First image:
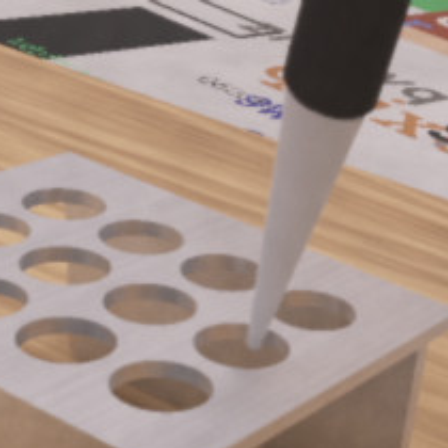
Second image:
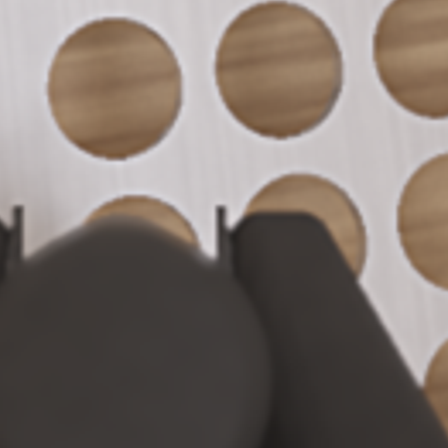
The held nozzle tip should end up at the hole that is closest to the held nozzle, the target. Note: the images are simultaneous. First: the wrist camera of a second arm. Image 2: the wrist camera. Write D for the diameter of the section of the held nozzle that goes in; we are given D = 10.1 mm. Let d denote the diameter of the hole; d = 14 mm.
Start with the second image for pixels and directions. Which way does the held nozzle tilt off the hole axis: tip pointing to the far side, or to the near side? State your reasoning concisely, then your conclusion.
If it were straight, the held nozzle would be seen about 16° from end-on
It's seen about 2° from end-on
Its back end leans 16 - 2 = 14° to the near side, so its tip points to the far side
=> Far side
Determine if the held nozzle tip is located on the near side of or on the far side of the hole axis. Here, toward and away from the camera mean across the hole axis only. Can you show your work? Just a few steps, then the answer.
The second image: tip at (119,273), hole at (136,268)
The first image: tip at (253,345), hole at (241,345)
Let g be the gap along the axis, d the offset away from the second image's camera, and s the offset downward in the second image
s ≈ 0.8 mm
In the second image it looks -1.4 mm out along the axis: 0.28 g + 0.96 d - 0.01 s = -1.4
In the first image it looks 0.2 mm out along the axis: 0.89 g + 0.38 d + 0.24 s = 0.2
Solving: g = 0.7 mm, d = -1.7 mm
=> Near side
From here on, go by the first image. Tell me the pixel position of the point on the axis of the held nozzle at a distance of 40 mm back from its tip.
(331,82)
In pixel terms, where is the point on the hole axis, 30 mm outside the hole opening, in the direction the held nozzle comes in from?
(257,130)
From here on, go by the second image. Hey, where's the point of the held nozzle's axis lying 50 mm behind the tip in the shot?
(119,303)
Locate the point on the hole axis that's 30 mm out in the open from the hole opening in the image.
(236,294)
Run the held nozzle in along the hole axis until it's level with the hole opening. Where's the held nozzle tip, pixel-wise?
(117,273)
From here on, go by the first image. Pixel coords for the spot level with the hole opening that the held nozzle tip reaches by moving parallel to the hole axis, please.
(252,349)
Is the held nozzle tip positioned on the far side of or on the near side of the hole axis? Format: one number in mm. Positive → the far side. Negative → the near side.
-1.0
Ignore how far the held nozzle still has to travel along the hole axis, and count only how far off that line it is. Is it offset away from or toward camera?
Toward
